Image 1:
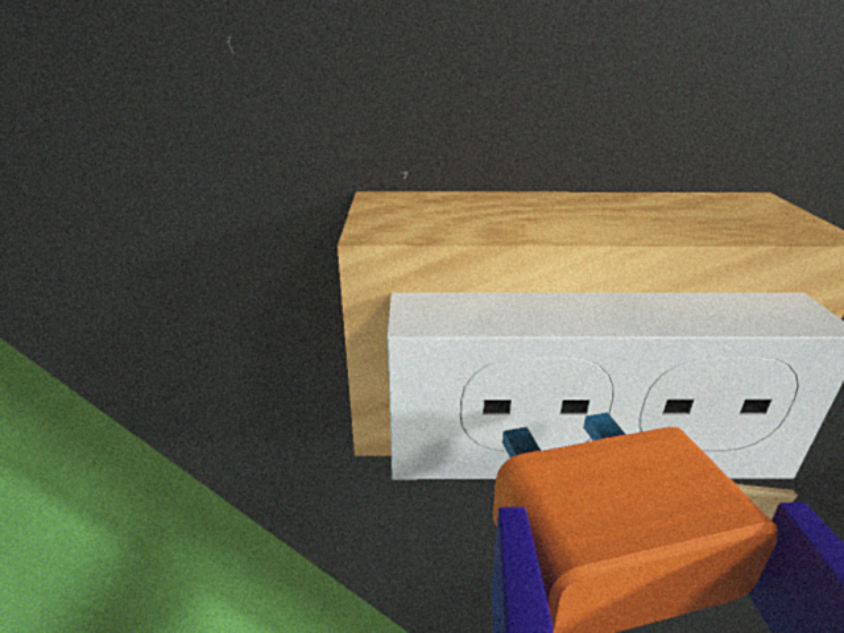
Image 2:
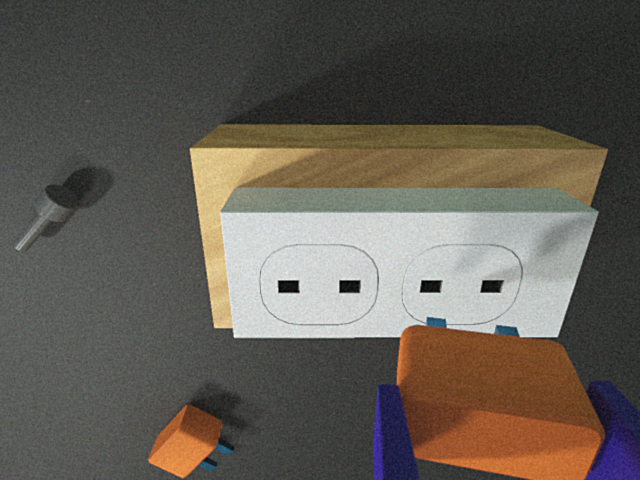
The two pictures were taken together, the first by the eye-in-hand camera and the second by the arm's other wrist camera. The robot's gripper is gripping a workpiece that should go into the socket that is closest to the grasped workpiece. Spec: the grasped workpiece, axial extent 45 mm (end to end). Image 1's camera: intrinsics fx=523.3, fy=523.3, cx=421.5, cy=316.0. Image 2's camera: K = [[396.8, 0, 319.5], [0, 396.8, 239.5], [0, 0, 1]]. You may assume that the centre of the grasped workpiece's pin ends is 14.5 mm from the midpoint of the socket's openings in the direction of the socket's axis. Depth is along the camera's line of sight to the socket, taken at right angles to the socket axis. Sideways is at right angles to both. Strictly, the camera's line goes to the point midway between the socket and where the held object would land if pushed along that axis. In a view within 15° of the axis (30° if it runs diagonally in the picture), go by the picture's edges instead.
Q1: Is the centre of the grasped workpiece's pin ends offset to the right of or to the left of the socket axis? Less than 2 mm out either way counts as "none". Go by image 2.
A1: Left
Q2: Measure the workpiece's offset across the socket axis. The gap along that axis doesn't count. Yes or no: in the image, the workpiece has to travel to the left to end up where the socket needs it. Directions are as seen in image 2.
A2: No
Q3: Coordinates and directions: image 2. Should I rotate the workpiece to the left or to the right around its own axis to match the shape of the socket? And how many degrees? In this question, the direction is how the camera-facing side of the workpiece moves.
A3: Right, 1 deg
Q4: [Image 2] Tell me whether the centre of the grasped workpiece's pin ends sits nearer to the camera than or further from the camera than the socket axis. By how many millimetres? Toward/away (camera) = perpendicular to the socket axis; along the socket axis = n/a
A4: Further, 4.5 mm
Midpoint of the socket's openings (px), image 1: x=535, y=407
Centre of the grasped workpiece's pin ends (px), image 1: x=554, y=425
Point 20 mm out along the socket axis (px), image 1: x=551, y=459
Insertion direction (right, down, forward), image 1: [-0.01, -0.50, 0.86]
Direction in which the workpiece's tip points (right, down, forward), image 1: [-0.23, -0.48, 0.85]
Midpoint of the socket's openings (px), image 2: x=461, y=286
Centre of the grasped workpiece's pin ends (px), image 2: x=469, y=325
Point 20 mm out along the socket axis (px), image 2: x=482, y=320
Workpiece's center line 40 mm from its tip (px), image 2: x=488, y=426
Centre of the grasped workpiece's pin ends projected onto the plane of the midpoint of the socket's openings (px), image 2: x=455, y=300
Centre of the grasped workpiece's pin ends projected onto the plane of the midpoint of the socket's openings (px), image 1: x=542, y=389
